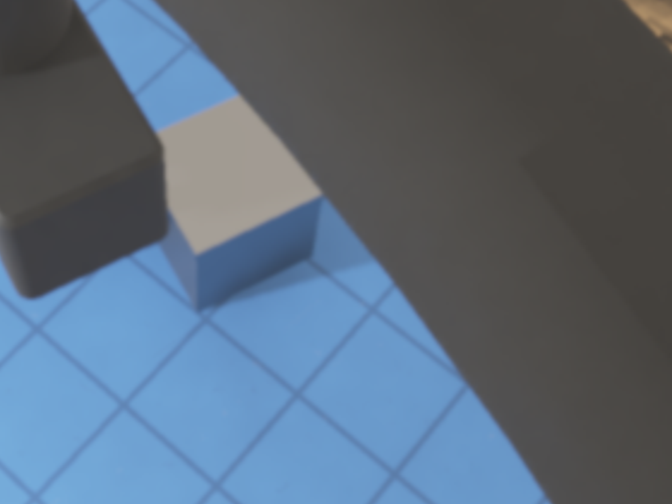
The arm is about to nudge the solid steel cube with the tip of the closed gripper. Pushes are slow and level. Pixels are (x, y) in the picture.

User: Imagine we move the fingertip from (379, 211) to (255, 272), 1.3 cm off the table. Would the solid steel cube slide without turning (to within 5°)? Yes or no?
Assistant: No
